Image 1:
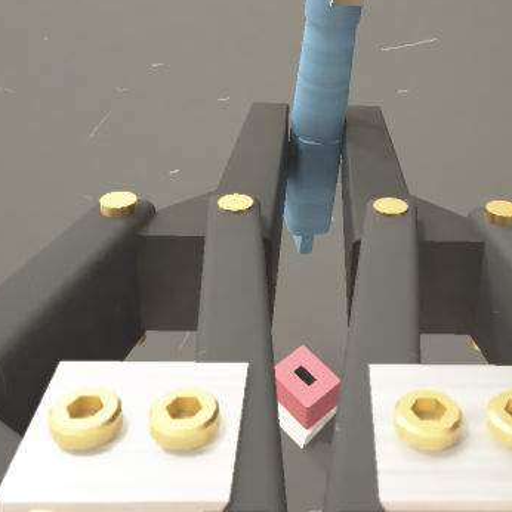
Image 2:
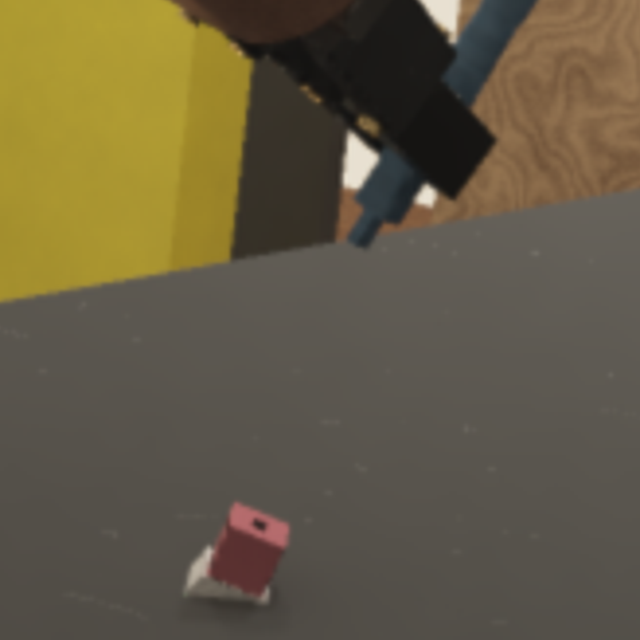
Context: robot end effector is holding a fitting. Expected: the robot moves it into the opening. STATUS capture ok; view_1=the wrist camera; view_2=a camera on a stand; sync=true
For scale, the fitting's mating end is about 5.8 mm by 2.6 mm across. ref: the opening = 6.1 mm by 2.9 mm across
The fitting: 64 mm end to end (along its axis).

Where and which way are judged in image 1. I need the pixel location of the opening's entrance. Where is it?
(305, 375)

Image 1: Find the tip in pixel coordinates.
(302, 245)

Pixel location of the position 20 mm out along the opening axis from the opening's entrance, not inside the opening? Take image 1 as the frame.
(305, 330)

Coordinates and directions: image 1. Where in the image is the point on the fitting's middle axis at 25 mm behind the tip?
(315, 146)

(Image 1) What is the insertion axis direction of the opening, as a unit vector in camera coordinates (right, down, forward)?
[-0.06, 0.75, 0.66]

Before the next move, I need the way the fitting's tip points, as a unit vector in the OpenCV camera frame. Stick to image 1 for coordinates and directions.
[-0.15, 0.81, 0.57]

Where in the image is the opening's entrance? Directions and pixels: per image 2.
(259, 524)

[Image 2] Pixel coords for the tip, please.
(356, 244)

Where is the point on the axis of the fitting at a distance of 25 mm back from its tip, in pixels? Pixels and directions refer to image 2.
(425, 134)

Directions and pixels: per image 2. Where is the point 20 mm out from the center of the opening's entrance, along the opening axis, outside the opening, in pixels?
(300, 434)

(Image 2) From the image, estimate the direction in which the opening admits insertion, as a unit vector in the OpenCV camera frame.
[-0.42, 0.90, 0.13]

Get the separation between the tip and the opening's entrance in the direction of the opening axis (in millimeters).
59.8

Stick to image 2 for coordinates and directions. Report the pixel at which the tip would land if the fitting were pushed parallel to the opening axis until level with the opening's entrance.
(231, 520)

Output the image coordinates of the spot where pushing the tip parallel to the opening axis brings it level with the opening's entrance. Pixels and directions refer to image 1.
(300, 400)

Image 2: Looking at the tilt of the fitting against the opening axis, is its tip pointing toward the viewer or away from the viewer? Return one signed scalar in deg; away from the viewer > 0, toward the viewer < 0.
-2

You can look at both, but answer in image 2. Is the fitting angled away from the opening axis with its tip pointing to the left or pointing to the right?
left

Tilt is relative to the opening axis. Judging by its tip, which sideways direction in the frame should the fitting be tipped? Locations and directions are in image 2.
Right

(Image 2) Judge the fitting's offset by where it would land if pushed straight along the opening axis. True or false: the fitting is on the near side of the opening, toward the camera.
True

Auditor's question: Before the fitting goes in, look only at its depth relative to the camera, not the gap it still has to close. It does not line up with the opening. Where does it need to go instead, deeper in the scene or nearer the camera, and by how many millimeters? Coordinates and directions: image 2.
Deeper in the scene, 4.9 mm

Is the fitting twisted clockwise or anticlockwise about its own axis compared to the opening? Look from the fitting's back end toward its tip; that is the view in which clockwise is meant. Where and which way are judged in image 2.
clockwise

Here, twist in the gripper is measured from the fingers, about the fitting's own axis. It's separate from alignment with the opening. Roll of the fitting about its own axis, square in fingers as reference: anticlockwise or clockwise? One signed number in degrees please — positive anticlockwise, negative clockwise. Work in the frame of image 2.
+15
